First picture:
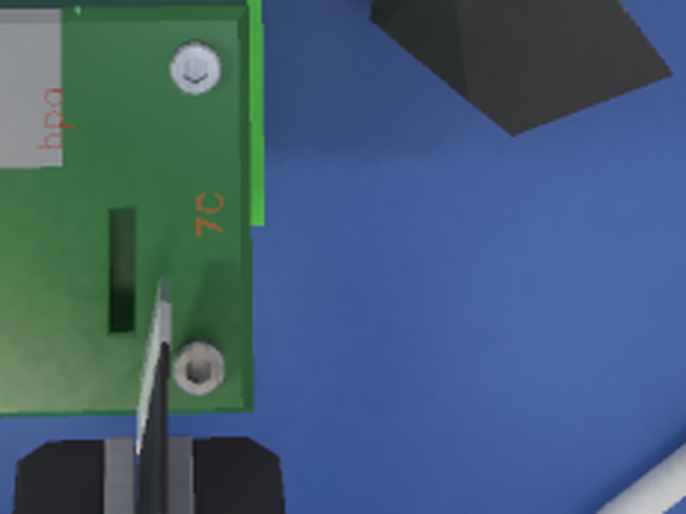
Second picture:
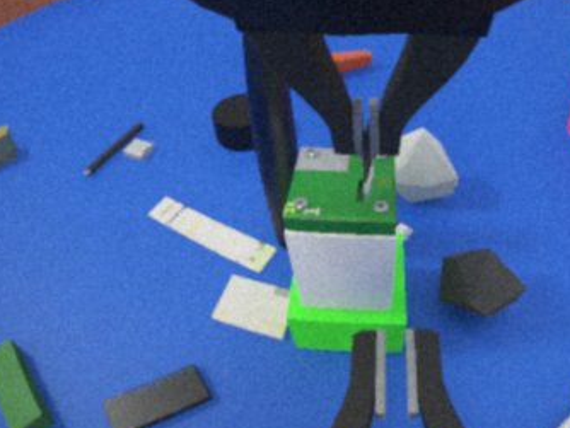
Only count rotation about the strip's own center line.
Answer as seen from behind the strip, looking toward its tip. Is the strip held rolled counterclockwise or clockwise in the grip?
Clockwise

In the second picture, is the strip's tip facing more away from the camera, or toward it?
Away
